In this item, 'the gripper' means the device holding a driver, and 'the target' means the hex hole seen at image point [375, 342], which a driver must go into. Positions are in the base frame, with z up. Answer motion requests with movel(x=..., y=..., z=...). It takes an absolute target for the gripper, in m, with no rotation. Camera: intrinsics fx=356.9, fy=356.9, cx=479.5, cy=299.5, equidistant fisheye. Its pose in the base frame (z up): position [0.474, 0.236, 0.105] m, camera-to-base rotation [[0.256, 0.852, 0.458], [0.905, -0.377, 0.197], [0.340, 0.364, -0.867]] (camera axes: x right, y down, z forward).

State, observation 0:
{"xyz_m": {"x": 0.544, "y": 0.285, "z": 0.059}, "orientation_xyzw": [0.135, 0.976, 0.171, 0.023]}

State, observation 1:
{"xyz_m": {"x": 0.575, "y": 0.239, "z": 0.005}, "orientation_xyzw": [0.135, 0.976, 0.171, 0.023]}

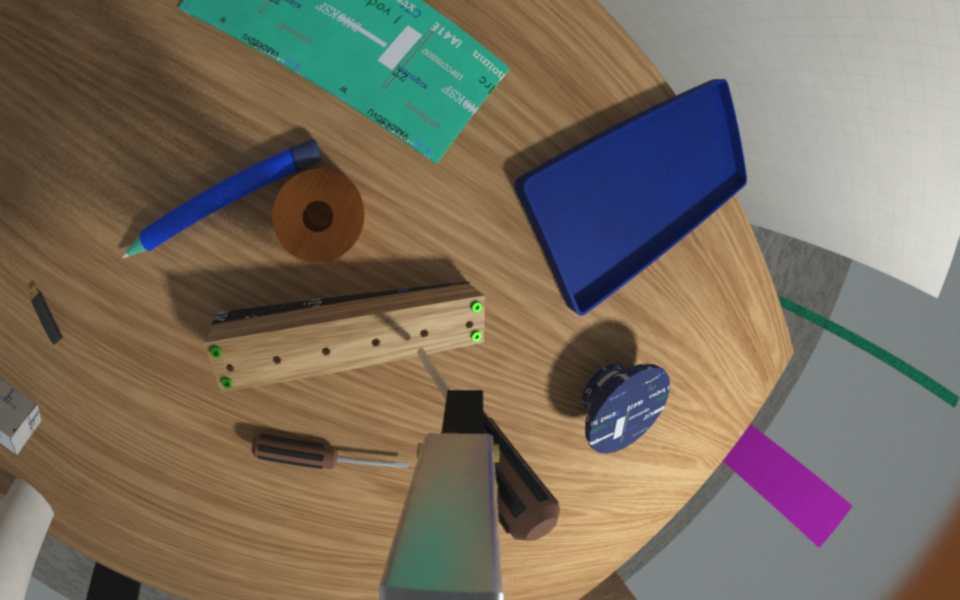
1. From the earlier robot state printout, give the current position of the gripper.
{"x": 0.575, "y": 0.239, "z": 0.005}
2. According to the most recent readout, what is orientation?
[0.135, 0.976, 0.171, 0.023]
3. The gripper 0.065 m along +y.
movel(x=0.575, y=0.304, z=0.005)
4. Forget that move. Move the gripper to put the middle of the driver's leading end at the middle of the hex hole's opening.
movel(x=0.563, y=0.219, z=-0.001)
